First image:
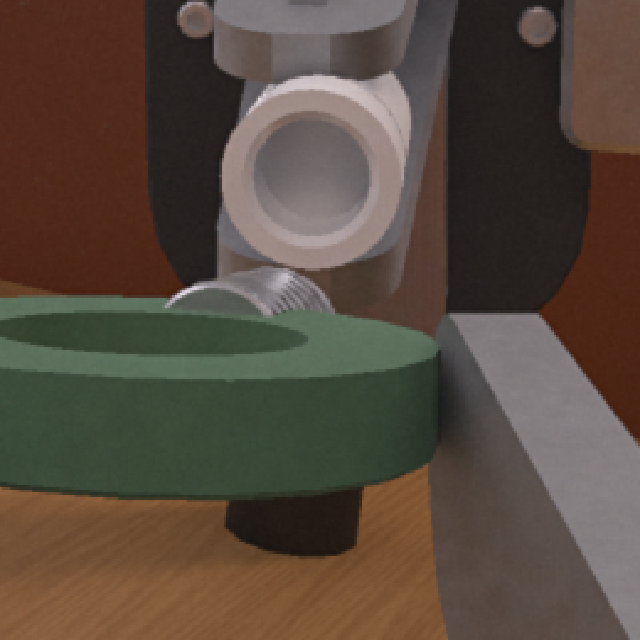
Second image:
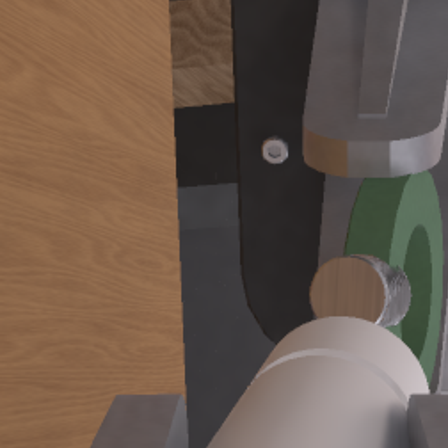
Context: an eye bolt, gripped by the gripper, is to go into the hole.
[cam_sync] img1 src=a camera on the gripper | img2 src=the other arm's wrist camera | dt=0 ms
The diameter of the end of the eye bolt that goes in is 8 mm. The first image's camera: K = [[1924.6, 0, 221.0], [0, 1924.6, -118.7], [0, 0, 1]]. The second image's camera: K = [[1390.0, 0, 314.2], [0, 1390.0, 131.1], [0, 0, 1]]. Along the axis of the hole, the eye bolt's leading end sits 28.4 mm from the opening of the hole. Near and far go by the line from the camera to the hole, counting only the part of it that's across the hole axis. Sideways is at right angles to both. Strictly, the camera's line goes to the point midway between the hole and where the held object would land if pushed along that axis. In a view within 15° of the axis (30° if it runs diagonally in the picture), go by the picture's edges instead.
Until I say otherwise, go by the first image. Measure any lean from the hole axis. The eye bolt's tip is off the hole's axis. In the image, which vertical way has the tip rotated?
Down

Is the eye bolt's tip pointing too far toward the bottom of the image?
Yes

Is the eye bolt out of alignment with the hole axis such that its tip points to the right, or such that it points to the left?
Right

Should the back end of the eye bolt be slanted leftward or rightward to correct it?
It should be slanted rightward.

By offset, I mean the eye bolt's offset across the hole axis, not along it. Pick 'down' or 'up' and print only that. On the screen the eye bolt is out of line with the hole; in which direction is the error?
down

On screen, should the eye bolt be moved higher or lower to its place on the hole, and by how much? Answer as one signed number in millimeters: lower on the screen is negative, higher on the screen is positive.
+4 mm
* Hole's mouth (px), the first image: (310, 179)
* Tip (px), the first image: (276, 337)
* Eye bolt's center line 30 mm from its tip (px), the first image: (46, 420)
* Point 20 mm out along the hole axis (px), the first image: (285, 237)
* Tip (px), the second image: (348, 295)
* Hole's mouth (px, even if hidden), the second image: (343, 400)
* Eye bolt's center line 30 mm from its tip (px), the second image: (417, 291)
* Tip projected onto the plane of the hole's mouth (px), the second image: (291, 394)
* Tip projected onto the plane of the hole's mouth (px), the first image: (313, 234)
